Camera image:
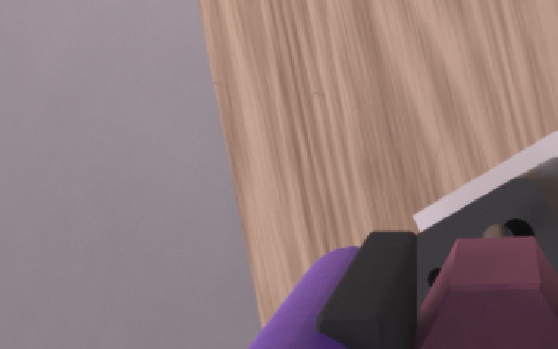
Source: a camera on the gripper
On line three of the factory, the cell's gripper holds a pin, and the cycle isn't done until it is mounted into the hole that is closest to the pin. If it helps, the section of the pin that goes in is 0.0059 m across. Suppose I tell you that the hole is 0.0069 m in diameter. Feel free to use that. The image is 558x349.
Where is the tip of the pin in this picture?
(497, 241)
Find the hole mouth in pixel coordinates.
(517, 237)
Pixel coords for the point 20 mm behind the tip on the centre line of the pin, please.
(497, 280)
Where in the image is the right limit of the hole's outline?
(535, 238)
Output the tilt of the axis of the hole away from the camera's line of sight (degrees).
23
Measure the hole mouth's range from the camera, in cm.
14.9 cm
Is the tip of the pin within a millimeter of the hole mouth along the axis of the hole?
No
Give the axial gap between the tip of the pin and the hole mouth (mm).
10.3
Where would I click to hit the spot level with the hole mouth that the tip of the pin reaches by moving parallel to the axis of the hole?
(516, 228)
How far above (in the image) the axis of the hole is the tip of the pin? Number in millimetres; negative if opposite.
1.7
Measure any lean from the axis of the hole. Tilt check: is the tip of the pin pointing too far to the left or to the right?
left
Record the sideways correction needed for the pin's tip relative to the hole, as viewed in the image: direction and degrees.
Right, 20°
